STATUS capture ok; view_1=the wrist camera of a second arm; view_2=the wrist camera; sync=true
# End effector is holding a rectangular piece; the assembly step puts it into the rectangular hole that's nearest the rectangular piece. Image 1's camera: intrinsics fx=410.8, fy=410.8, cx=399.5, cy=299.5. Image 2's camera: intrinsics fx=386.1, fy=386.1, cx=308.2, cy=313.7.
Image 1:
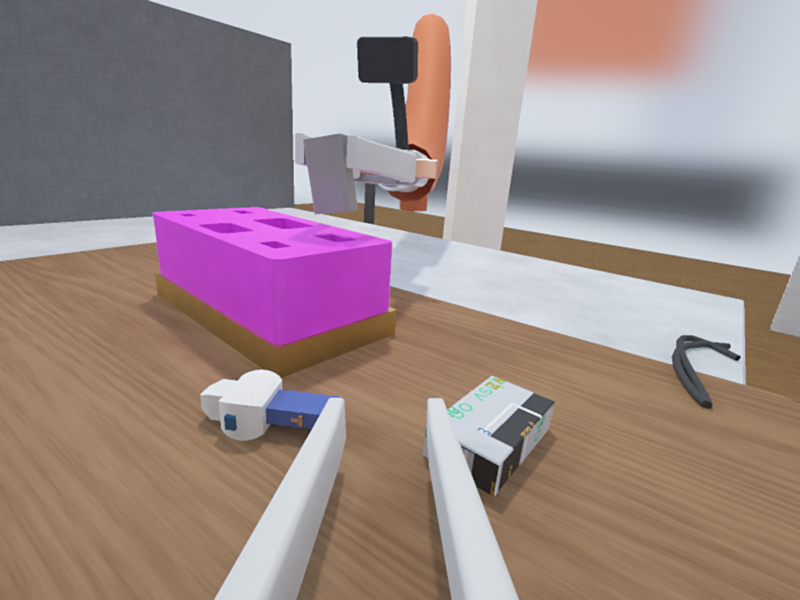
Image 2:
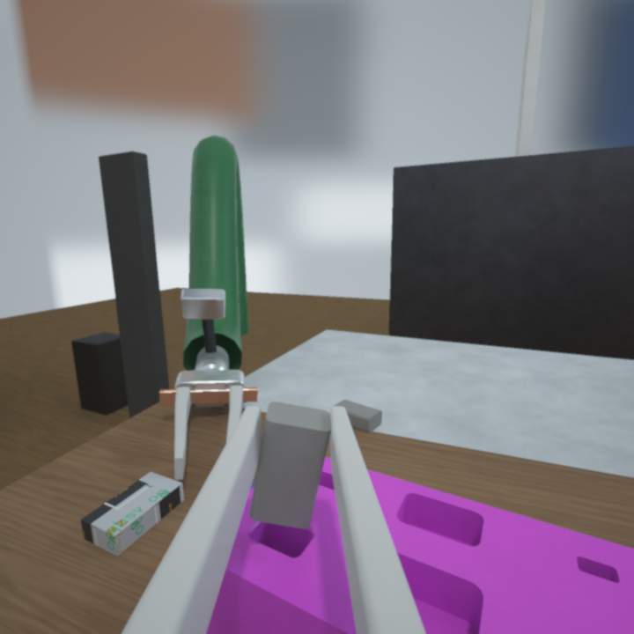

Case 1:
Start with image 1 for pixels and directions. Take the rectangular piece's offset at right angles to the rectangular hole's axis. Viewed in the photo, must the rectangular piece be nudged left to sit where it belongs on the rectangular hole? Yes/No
Yes
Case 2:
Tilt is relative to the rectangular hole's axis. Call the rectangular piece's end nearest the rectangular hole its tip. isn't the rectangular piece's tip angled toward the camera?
yes
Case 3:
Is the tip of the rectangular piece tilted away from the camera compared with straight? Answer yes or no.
no
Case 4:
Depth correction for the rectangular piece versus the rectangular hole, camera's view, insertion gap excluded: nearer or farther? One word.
nearer
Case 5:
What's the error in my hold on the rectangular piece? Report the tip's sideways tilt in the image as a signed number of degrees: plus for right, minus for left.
9°
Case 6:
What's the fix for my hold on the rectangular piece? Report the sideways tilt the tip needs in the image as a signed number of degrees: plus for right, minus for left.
-9°
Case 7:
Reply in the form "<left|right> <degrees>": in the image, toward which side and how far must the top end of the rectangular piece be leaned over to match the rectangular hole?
right 9
